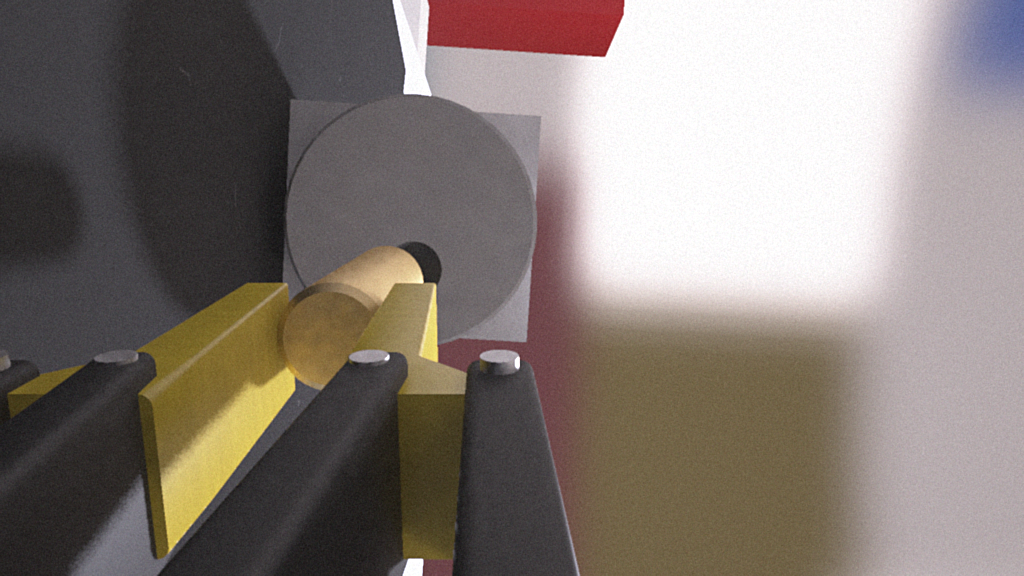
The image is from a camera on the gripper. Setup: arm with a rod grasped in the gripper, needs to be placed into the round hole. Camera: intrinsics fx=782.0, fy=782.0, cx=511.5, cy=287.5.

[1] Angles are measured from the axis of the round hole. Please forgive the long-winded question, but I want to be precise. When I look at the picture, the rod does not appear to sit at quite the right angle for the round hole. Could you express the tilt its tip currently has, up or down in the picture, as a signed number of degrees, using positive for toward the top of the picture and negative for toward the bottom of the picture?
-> +3.7°
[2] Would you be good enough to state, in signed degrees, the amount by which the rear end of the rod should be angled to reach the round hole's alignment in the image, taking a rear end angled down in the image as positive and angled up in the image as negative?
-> -3.7°
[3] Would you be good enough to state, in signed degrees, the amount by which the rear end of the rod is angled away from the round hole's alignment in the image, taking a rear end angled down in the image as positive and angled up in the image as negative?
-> +3.7°
